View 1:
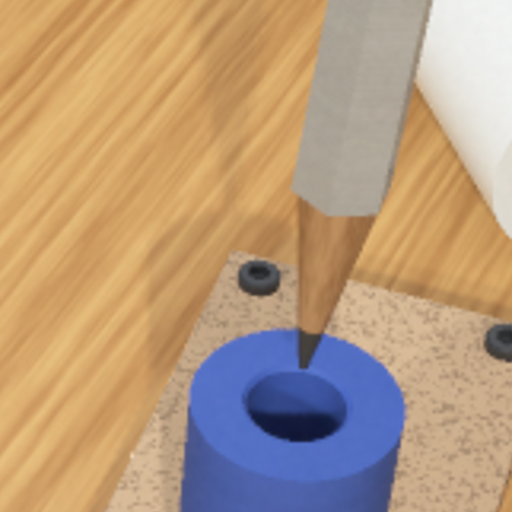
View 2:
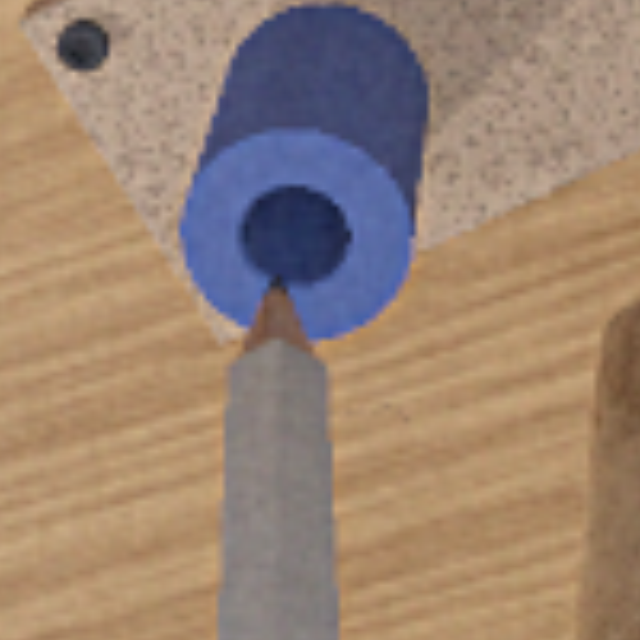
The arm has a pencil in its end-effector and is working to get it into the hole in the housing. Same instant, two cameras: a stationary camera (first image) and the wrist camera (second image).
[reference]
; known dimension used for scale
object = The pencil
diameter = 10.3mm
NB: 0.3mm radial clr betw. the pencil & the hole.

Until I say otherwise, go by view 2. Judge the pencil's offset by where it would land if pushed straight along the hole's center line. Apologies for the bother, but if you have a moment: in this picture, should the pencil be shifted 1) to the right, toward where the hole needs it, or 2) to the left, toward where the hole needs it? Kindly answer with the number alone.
1
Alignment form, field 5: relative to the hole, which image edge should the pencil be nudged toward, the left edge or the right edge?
Right edge
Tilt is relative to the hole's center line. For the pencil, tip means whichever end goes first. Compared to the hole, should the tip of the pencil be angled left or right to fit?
Right.
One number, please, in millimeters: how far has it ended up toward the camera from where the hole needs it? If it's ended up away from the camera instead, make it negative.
-1.4 mm
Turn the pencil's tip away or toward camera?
toward
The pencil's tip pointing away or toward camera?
away
